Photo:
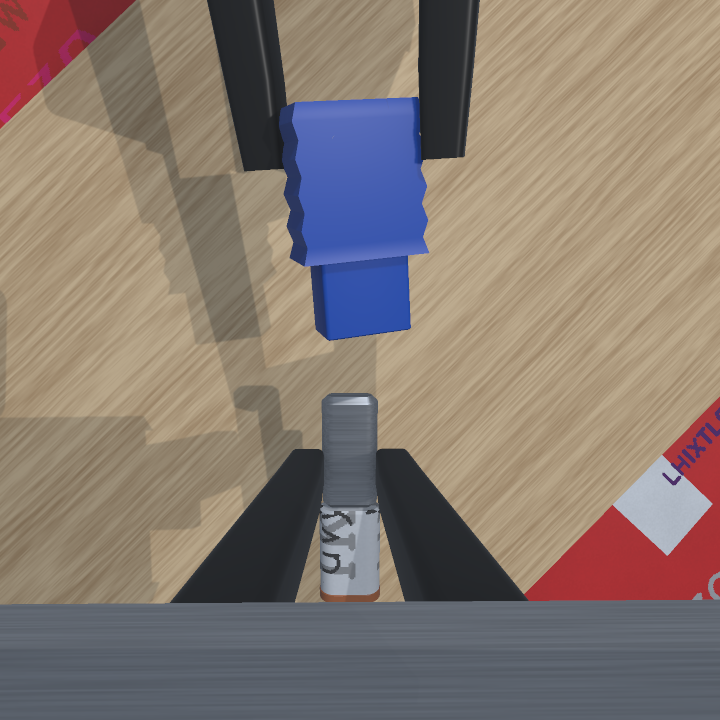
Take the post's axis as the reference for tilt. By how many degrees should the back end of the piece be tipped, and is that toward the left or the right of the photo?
4°, toward the right.
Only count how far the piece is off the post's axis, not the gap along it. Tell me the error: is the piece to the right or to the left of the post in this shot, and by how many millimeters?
To the right, 2.8 millimeters
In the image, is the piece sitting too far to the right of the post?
Yes
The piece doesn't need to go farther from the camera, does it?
Yes, it does.
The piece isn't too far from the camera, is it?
No, it isn't.
